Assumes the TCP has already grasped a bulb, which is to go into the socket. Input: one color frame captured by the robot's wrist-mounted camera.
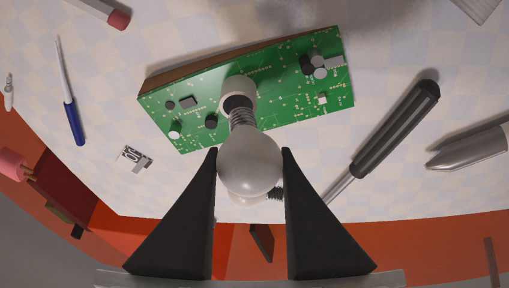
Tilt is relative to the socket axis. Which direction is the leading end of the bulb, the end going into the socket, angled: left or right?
left
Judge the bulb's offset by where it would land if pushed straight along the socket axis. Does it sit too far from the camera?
Yes.
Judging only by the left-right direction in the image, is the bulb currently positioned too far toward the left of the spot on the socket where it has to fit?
No
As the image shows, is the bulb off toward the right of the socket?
Yes
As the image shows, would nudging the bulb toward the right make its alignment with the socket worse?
Yes
